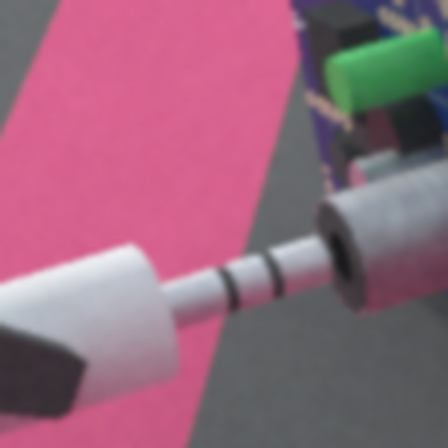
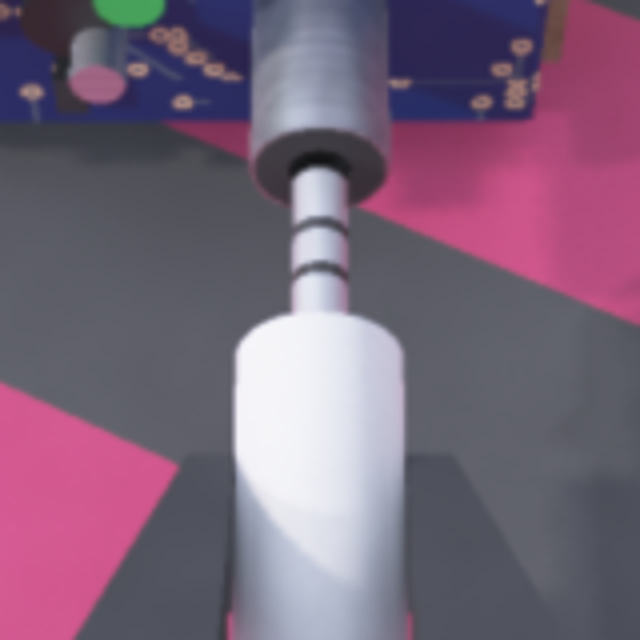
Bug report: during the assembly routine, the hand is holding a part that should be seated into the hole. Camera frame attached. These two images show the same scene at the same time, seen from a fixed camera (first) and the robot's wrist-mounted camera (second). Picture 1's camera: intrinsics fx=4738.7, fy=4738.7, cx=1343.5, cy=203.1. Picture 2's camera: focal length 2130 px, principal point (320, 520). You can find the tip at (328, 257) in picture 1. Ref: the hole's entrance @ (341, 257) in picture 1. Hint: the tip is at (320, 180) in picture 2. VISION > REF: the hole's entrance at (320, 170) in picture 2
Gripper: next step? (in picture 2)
It's lined up and straight, so guide it straight in.
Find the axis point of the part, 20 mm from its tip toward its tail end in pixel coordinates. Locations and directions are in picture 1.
(72, 338)
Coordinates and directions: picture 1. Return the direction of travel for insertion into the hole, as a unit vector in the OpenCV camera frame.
[0.82, -0.29, 0.49]
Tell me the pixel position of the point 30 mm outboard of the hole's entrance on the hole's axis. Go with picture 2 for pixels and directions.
(320, 574)
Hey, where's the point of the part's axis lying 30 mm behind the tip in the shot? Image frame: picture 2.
(319, 588)
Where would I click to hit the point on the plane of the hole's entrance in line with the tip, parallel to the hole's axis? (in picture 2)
(320, 167)
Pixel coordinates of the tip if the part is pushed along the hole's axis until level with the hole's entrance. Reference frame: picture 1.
(341, 253)
